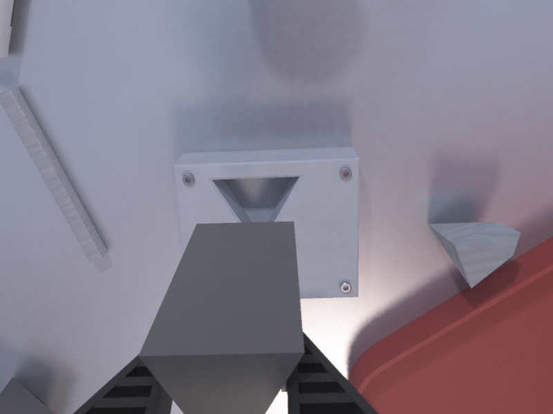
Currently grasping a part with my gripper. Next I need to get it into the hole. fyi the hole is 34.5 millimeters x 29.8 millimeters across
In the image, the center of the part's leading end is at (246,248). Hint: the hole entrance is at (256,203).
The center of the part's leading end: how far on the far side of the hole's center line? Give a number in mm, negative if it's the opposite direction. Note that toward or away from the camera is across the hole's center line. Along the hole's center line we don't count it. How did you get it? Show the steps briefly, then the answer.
Tip at (246,248), hole at (256,203)
Gap along the axis ≈ 35.5 mm
Pushed straight in, it lands at (251,214)
Its miss has a component of 11.5 px farther from the camera
Scale that way ≈ 2.38 px/mm
Offset = 11.5 / 2.38 = 4.8 mm
So: +4.8
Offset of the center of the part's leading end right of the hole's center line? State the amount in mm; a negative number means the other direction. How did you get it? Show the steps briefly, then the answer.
Tip at (246,248), hole at (256,203)
Gap along the axis ≈ 35.5 mm
Pushed straight in, it lands at (251,214)
Its miss has a component of 3.8 px left
Scale that way ≈ 2.52 px/mm
Offset = 3.8 / 2.52 = 1.5 mm
So: -1.5
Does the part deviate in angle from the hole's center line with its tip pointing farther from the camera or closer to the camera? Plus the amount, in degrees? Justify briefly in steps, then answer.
If it were straight, the part would be seen about 23° from end-on
It's seen about 22° from end-on
Its back end leans 23 - 22 = 1° closer to the camera, so its tip points farther from the camera
So: Farther, 1°
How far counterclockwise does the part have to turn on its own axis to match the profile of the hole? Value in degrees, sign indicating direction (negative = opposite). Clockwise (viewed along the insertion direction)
+1
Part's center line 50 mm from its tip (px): (234,323)
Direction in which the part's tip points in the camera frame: [0.00, -0.30, 0.95]
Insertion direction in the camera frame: [0.00, -0.32, 0.95]
